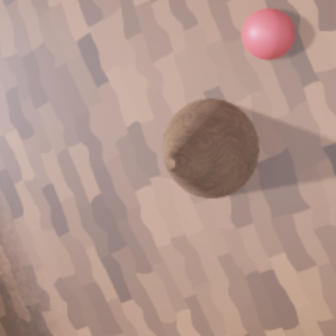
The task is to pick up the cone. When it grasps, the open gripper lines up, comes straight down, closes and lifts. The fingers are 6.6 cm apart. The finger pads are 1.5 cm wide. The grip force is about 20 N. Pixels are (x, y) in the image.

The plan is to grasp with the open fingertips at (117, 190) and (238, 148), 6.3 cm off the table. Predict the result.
It's held firmly, and lifts cleanly.
